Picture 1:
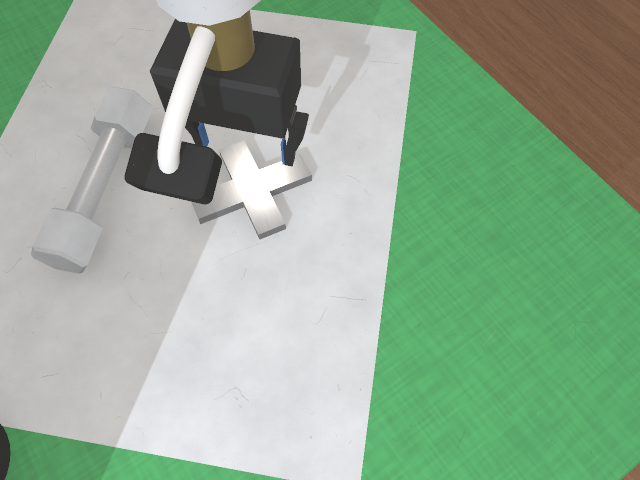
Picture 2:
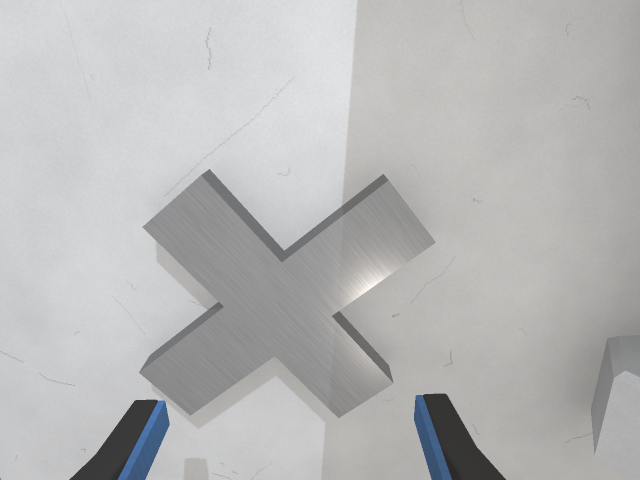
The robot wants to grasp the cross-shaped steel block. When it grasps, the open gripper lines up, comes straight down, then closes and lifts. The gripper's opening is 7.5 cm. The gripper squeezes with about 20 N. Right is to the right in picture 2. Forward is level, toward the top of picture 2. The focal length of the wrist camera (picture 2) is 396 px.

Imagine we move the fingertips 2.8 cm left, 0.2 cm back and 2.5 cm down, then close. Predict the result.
The fingers miss it, and close on air.

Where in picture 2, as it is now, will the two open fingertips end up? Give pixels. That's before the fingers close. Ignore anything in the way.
(116, 363) and (321, 359)

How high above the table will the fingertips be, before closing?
1.8 cm

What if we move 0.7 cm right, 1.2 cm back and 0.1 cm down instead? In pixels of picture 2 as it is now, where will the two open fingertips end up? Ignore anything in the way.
(195, 438) and (430, 433)

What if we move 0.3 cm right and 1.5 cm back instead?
(185, 448) and (421, 443)

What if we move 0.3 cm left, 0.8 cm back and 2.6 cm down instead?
(186, 375) and (387, 371)
